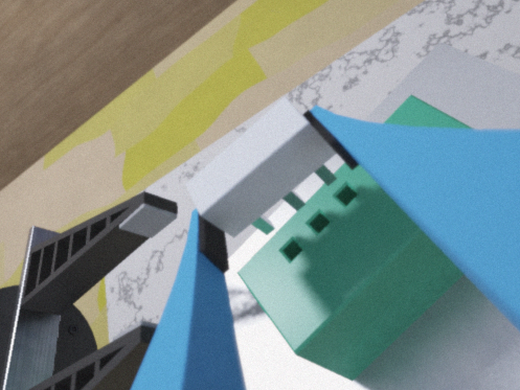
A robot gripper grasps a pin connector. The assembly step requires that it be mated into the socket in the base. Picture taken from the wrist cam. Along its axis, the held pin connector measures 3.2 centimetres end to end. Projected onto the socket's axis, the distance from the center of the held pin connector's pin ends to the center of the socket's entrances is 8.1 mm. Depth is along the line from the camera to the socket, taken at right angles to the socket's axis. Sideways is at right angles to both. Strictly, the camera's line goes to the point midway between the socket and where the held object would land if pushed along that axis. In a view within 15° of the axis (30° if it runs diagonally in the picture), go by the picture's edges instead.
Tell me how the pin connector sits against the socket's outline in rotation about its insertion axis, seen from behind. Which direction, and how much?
Clockwise, 8 degrees
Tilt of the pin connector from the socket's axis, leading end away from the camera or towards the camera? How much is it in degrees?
0°
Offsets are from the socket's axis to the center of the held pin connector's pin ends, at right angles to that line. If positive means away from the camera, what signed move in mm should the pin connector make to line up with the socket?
-4.0 mm
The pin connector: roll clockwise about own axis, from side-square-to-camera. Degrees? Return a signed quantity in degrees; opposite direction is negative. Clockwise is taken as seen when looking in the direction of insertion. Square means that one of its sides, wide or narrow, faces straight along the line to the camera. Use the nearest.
11
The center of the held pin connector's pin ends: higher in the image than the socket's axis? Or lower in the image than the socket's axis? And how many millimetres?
0.3 mm higher
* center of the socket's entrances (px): (318, 222)
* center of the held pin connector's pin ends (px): (298, 203)
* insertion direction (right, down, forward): [0.60, 0.48, 0.64]
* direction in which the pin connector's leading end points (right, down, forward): [0.60, 0.48, 0.64]
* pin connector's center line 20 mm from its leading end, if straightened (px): (265, 174)
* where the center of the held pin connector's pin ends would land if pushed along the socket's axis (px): (310, 214)
